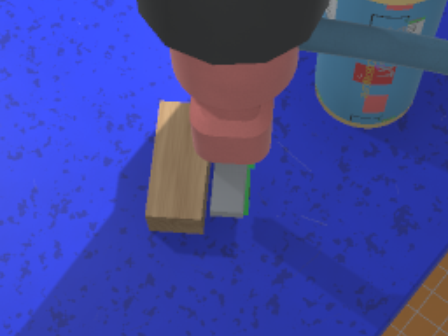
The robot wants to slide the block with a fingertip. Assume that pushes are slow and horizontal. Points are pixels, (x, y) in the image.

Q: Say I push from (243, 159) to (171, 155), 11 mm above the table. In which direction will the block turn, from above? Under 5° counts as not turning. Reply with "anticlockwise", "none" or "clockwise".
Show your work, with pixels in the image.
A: In the image, it goes mostly left.
The center of mass is at (181, 166).
The push's line passes above the center of mass.
Pushing left, above the center of mass, turns it counterclockwise.
Answer: anticlockwise
